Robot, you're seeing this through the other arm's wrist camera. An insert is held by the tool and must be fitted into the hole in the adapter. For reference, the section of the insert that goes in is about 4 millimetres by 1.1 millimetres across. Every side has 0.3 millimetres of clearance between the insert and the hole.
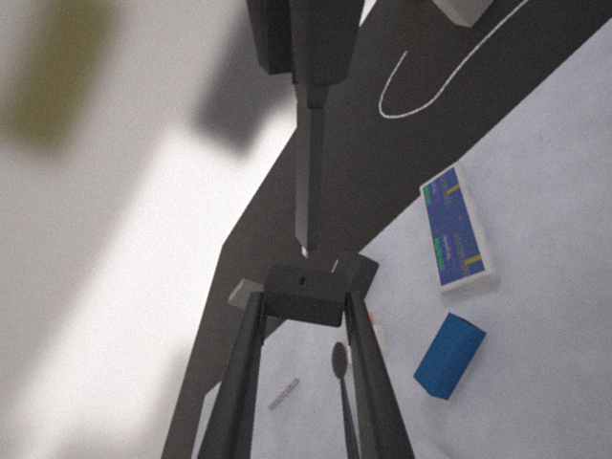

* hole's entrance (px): (302, 280)
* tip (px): (305, 255)
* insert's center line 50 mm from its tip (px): (310, 108)
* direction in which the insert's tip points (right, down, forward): [-0.02, 0.84, 0.54]
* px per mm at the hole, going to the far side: 1.9
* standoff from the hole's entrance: 13.7 mm
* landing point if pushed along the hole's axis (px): (305, 280)

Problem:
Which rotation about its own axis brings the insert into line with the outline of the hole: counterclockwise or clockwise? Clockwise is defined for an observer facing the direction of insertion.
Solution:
clockwise

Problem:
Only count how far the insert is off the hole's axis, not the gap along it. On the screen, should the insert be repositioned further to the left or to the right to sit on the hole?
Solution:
It should be repositioned further to the left.

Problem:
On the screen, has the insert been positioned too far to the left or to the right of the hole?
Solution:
It has been positioned too far to the right.

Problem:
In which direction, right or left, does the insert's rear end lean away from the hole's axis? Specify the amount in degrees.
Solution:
right, 1.1°

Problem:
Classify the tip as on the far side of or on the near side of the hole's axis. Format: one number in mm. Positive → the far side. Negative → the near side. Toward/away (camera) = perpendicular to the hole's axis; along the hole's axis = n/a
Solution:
-0.2

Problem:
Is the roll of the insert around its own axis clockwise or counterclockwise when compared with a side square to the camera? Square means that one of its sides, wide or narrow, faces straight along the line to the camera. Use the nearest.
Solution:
counterclockwise

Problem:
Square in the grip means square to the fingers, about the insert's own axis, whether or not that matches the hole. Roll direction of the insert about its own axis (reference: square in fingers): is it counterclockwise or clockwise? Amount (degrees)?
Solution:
Unclear from this view: somewhere between 39.0° clockwise and 8.0° clockwise. A closer look or another angle would help.
